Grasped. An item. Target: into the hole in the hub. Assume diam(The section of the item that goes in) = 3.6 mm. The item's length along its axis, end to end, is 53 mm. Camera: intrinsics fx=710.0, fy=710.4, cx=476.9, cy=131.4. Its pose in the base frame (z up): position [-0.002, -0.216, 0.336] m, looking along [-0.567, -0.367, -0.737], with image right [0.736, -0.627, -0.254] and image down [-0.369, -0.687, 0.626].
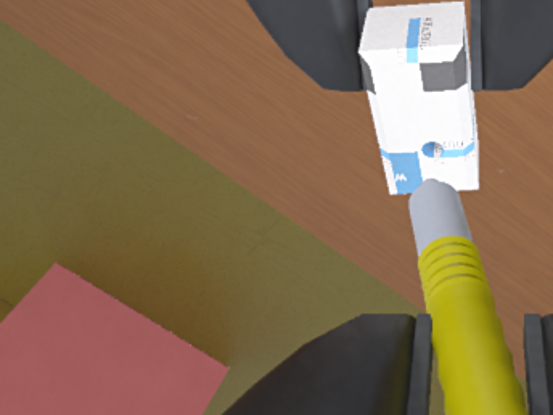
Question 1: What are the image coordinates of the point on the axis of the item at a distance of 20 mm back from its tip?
(449, 262)
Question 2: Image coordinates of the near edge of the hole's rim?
(433, 141)
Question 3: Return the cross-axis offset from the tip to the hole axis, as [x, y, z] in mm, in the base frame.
[-2.0, -2.0, 0.1]
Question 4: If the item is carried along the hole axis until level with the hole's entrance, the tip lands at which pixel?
(433, 138)
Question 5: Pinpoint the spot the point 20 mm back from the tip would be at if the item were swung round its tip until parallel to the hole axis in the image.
(424, 283)
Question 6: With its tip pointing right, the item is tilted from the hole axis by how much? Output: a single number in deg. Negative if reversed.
-9.7
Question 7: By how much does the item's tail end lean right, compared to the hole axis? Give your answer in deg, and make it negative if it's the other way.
9.7
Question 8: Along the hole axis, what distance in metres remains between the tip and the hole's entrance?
0.0123 m
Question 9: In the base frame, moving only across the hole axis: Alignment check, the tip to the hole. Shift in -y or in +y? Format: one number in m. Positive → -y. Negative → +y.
0.0020
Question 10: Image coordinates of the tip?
(430, 186)
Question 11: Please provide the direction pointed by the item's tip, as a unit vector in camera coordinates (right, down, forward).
[-0.19, -0.47, 0.86]
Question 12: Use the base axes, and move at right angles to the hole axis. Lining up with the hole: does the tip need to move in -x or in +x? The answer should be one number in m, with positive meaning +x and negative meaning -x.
-0.0020
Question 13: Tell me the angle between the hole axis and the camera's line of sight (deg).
41.7°
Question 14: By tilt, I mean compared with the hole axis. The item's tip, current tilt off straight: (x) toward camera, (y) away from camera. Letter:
y
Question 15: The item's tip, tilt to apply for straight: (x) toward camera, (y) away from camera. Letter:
x
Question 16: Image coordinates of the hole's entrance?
(432, 150)
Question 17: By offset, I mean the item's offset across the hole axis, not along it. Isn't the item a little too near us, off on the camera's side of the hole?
Yes
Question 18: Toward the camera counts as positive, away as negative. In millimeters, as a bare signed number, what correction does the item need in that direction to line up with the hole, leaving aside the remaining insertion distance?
-2.9
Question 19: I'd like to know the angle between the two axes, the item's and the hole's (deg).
15.4°
